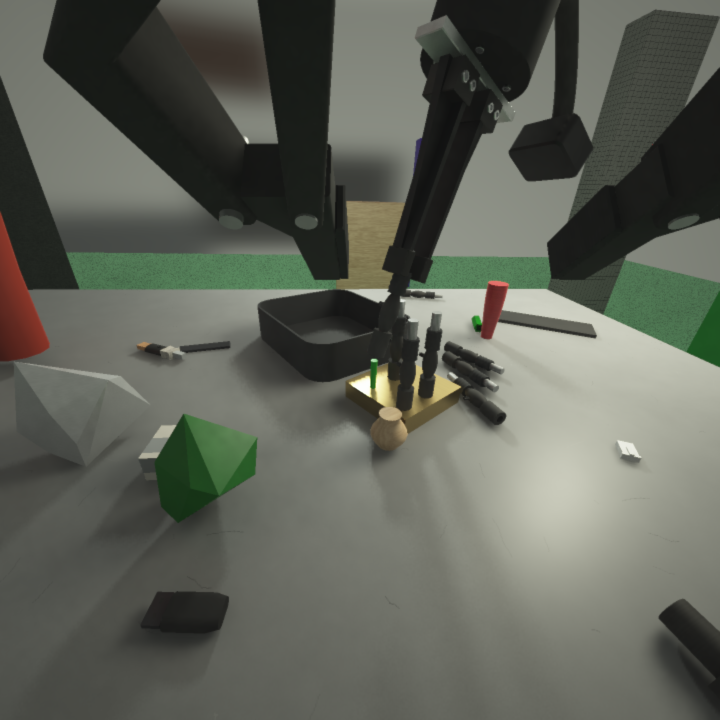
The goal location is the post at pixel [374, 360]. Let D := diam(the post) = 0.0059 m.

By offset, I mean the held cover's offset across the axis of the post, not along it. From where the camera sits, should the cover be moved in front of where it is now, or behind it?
behind
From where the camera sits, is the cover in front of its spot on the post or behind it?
in front
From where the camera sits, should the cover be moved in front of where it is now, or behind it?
behind
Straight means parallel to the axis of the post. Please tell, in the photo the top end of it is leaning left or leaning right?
right
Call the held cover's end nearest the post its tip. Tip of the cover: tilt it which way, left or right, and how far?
15° to the right
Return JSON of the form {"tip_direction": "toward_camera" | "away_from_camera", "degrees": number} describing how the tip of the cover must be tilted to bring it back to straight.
{"tip_direction": "away_from_camera", "degrees": 13}
